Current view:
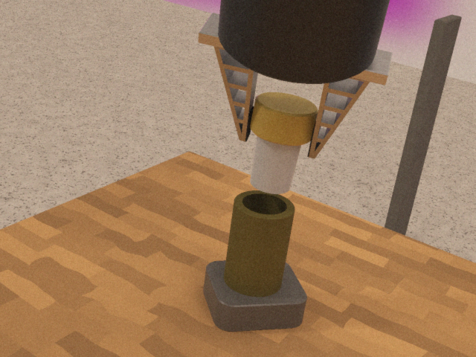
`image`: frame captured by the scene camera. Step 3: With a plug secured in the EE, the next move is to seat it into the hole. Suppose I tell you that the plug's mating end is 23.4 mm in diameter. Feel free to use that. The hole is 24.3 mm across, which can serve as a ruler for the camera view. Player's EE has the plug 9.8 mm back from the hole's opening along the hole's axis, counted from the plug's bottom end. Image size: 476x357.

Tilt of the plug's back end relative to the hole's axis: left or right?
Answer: right
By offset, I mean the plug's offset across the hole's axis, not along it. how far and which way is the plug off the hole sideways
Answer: 1.2 mm right
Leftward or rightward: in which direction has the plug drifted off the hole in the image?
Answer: Rightward
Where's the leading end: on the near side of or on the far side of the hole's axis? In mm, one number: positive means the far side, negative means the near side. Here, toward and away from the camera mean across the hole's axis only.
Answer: 4.6
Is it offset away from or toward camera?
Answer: Away
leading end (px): (270, 184)
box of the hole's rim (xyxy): [242, 193, 286, 214]
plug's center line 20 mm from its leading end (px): (277, 150)
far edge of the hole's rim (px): (266, 194)
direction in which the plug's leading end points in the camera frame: [-0.17, 0.89, 0.43]
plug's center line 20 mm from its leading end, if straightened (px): (275, 150)
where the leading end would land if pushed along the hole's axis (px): (267, 200)
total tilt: 3°
